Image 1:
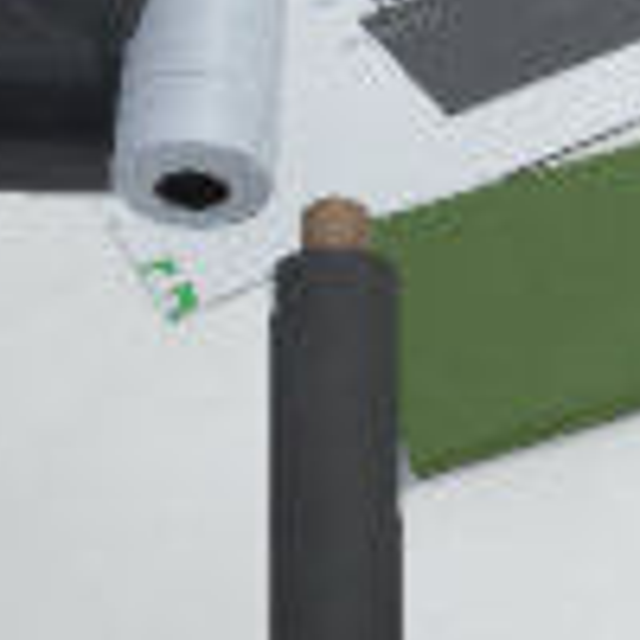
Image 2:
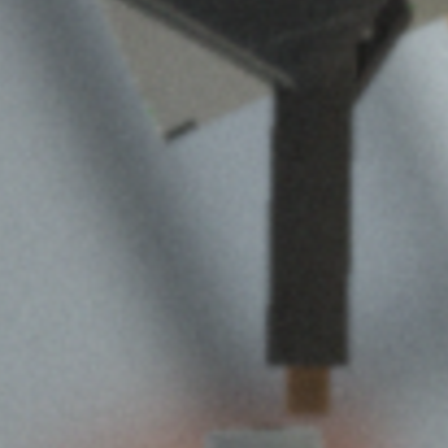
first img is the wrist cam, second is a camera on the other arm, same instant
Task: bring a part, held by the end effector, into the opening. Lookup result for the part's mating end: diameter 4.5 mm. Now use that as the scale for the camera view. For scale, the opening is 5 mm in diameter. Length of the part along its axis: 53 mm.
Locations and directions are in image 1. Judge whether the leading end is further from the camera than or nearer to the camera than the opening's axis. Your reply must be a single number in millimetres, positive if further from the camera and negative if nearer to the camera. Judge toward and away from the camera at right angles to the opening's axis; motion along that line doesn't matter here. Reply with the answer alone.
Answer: 0.1
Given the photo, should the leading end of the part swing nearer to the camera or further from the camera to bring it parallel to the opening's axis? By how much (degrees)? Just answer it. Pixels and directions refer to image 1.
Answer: 2.1 degrees further
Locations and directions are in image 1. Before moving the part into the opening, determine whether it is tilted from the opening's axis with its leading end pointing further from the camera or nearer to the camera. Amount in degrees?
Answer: 2.1 degrees nearer
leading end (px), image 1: (335, 212)
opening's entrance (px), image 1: (192, 190)
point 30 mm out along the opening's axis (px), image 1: (167, 628)
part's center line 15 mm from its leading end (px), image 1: (334, 424)
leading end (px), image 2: (307, 414)
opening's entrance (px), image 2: (262, 429)
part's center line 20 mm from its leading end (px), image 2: (310, 209)
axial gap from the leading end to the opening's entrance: 1.0 mm
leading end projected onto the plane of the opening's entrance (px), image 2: (307, 424)
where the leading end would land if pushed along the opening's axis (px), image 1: (336, 198)
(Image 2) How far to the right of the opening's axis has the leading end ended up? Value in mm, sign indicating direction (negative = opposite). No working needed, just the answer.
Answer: 4.3
